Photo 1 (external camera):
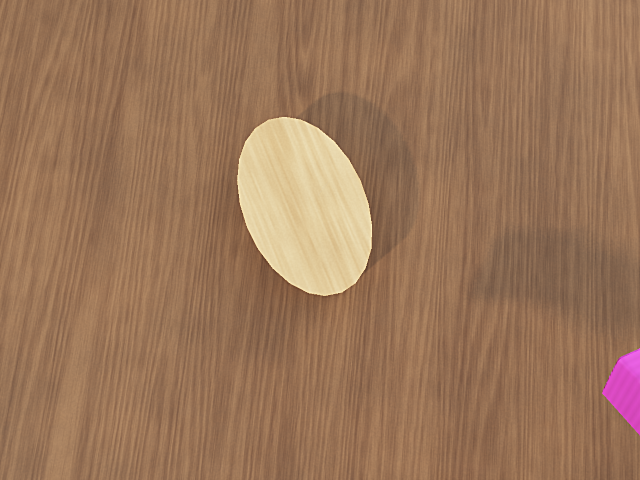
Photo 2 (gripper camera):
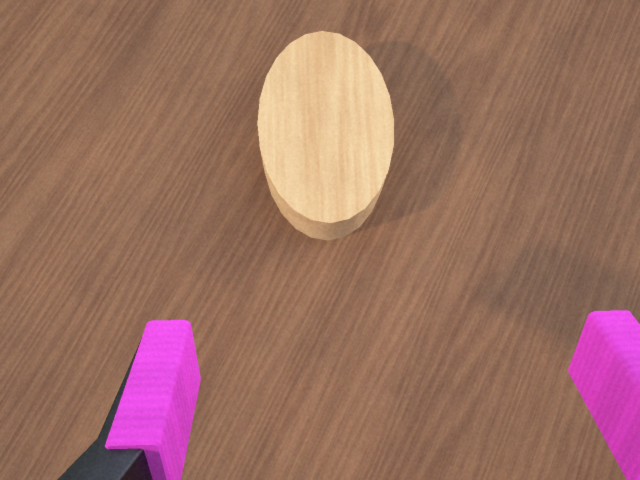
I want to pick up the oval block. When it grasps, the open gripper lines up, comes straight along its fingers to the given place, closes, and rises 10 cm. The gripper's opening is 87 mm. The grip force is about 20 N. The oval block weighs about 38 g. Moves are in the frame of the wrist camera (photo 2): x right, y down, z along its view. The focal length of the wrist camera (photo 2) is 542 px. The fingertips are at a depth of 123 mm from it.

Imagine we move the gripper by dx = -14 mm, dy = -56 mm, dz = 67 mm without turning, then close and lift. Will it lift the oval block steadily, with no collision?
Yes.

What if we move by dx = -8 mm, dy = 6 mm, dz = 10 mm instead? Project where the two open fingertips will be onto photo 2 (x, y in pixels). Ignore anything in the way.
(172, 365) and (524, 357)

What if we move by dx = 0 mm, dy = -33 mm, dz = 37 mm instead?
(224, 214) and (518, 209)
